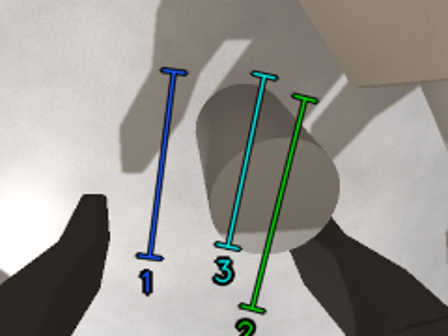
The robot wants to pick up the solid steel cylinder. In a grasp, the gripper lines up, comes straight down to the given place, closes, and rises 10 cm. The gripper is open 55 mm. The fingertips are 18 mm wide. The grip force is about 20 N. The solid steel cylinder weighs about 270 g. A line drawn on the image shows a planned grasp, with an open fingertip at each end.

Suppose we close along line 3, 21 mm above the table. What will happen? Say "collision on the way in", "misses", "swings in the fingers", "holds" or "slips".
holds
